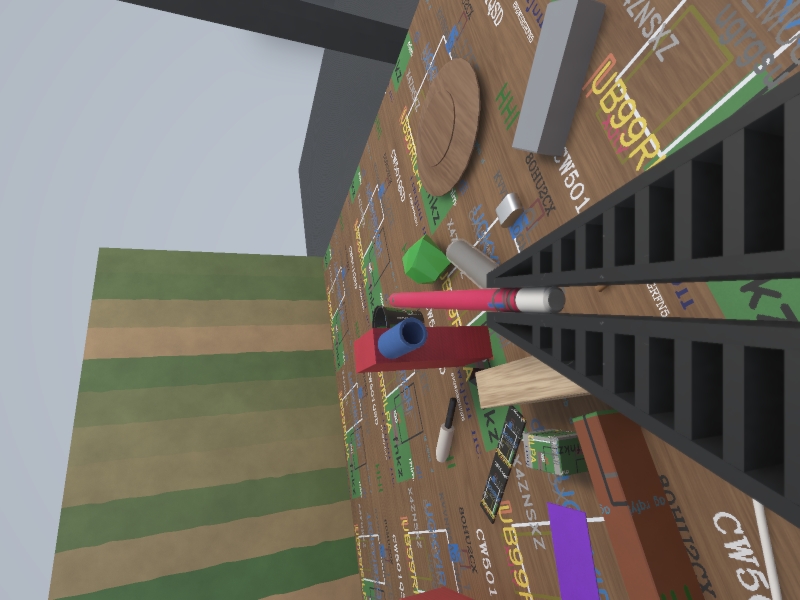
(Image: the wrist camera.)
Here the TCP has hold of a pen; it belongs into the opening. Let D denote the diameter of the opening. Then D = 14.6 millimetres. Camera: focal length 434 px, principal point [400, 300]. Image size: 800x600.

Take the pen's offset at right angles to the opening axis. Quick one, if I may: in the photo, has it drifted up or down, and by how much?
Up, 16.3 mm

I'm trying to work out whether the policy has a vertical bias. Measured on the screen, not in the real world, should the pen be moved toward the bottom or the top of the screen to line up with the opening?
Bottom

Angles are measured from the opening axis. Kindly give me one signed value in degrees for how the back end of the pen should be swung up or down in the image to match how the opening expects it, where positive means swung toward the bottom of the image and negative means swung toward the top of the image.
-17°

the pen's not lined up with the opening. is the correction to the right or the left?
to the right
